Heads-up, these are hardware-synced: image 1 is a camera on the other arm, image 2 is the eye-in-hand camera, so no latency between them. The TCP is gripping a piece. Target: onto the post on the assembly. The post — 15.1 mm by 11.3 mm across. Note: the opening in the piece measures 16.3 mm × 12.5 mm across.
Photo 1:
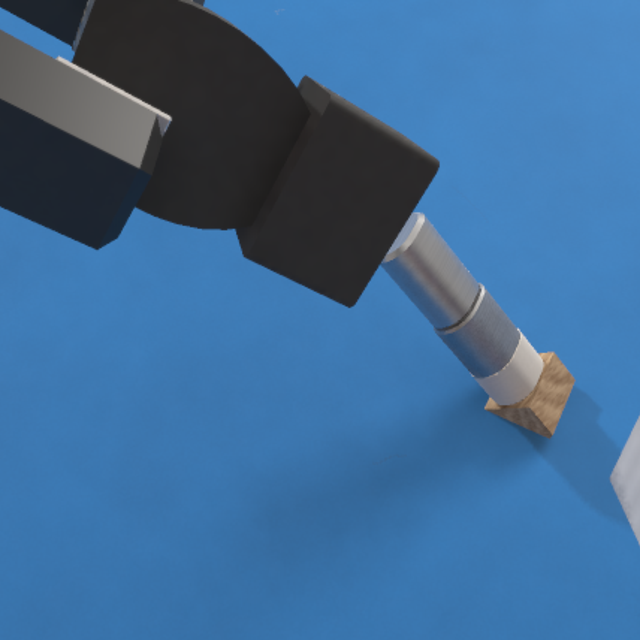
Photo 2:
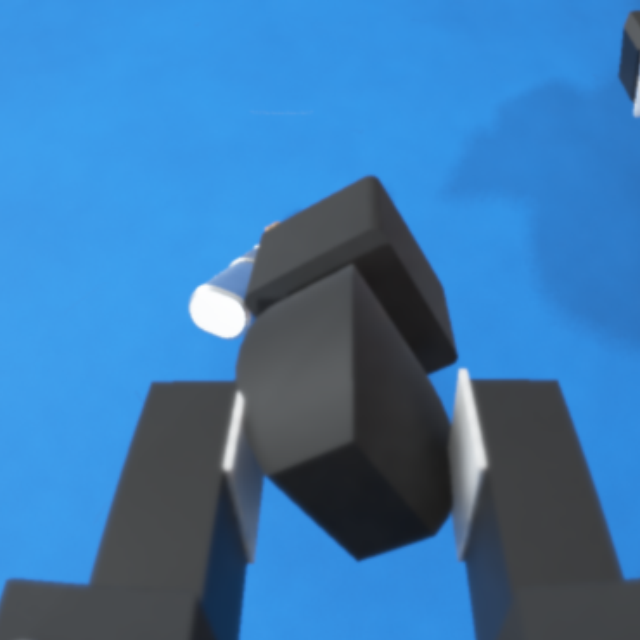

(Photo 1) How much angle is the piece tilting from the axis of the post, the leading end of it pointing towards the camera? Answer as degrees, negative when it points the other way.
-2

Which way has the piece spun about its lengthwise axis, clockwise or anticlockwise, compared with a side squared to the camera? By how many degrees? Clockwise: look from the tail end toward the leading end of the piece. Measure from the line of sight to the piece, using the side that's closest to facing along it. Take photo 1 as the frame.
Clockwise, 8°

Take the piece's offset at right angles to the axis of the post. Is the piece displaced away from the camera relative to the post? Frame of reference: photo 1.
No

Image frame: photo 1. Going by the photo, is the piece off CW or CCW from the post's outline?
It's off 41° CW.

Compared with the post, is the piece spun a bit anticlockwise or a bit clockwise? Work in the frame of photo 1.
clockwise

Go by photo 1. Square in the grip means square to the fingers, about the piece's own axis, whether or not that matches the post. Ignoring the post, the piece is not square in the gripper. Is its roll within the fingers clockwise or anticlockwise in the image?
Anticlockwise

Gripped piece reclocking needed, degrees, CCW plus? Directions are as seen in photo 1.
-30°
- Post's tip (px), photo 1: (397, 234)
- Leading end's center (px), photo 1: (376, 219)
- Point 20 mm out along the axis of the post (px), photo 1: (341, 166)
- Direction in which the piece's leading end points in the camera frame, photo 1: [0.86, 0.34, 0.38]
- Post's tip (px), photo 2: (217, 314)
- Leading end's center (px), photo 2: (354, 263)
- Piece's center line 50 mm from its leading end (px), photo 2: (355, 503)
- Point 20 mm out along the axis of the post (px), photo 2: (178, 347)
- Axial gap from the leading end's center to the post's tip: 2.2 cm
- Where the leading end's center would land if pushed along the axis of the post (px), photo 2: (374, 238)
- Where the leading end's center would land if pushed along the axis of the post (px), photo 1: (449, 306)

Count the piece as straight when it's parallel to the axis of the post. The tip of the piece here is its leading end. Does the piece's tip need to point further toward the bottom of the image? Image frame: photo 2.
Yes

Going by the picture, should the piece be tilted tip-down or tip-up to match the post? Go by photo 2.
tip-down
